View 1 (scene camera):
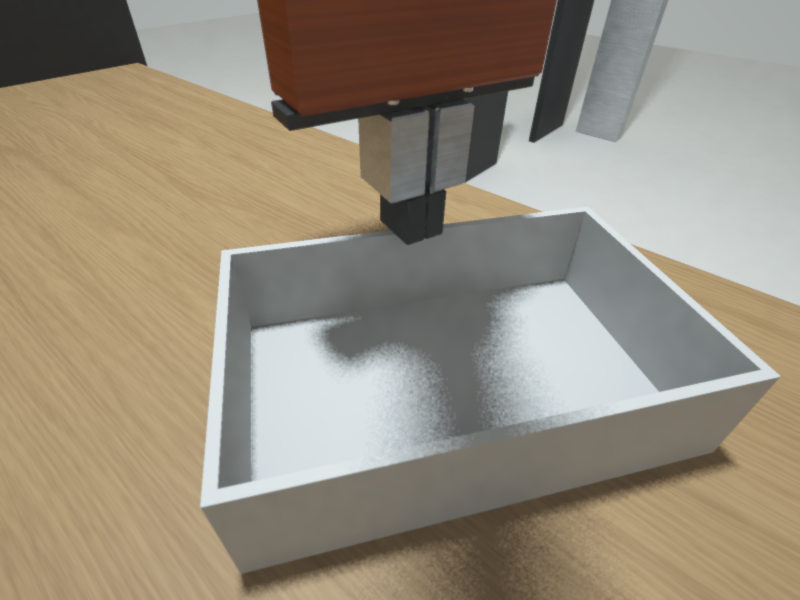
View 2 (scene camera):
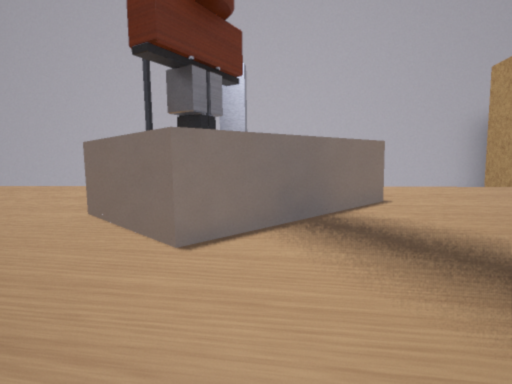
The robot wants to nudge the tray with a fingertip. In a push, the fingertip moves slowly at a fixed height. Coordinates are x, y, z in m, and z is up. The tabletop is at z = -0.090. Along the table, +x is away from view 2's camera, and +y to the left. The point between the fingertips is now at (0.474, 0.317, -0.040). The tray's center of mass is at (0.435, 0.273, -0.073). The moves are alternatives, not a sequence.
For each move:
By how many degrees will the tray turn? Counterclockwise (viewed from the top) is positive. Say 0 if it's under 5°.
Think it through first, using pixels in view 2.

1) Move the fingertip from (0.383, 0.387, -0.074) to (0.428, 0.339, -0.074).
Center of mass: (248, 184)
Path: (49, 196) to (157, 187)
Looking along the push, its line passes 0.040 m left of the center of mass.
Pushing on the left turns it clockwise.
Answer: -12

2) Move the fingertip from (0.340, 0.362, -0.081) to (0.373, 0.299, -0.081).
Center of mass: (248, 184)
Path: (42, 222) to (199, 209)
Looking along the push, its line passes 0.043 m right of the center of mass.
Pushing on the right turns it counterclockwise.
Answer: 14

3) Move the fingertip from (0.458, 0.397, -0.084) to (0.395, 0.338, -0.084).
Center of mass: (248, 184)
Path: (97, 197) to (142, 208)
Looking along the push, its line passes 0.074 m right of the center of mass.
Pushing on the right turns it counterclockwise.
Answer: 23

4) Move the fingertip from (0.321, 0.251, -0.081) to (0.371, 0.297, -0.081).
Center of mass: (248, 184)
Path: (298, 228) to (200, 209)
Looking along the push, its line passes 0.062 m left of the center of mass.
Pushing on the left turns it clockwise.
Answer: -19
